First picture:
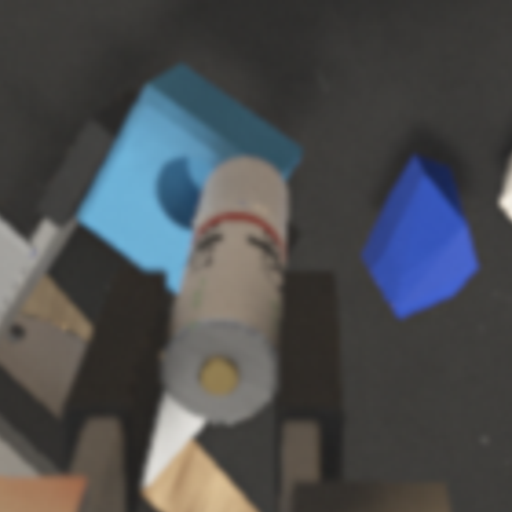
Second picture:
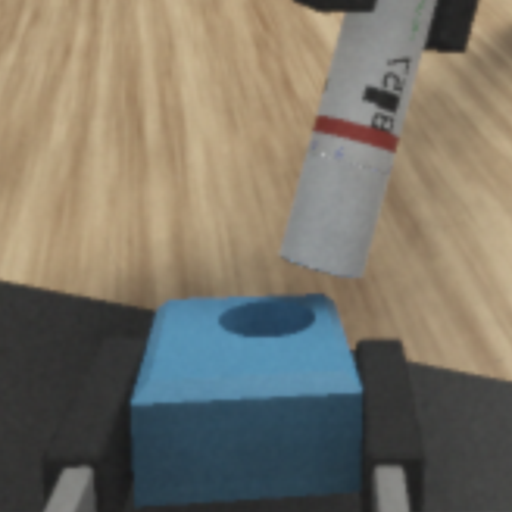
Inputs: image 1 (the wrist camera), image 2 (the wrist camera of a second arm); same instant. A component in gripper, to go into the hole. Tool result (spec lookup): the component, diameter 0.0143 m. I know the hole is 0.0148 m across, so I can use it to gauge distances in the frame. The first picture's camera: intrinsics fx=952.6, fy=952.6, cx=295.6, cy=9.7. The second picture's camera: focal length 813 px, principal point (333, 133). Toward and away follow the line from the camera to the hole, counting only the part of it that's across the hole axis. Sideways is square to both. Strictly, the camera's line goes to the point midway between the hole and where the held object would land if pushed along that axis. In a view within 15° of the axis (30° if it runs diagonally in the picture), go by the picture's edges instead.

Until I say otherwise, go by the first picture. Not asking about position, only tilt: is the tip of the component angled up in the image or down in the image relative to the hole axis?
Up

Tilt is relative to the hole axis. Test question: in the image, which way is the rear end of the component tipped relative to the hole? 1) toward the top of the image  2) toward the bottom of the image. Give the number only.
2

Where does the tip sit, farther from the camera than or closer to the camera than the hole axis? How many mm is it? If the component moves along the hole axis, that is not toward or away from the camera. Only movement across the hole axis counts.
11.2 mm closer

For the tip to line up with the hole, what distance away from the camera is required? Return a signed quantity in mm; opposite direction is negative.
11.2

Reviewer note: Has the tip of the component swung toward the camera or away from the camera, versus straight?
The tip has swung 13° away from the camera.
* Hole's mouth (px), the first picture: (191, 194)
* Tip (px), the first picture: (245, 195)
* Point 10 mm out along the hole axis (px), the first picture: (165, 218)
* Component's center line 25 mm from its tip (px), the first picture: (234, 268)
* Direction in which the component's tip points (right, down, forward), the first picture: [0.01, -0.23, 0.97]
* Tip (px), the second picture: (320, 267)
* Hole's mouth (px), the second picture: (267, 318)
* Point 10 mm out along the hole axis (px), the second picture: (266, 255)
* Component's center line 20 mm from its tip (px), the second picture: (351, 149)
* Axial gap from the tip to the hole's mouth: 4.7 mm
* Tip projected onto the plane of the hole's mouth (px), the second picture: (320, 294)
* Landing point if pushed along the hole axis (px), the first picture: (255, 185)
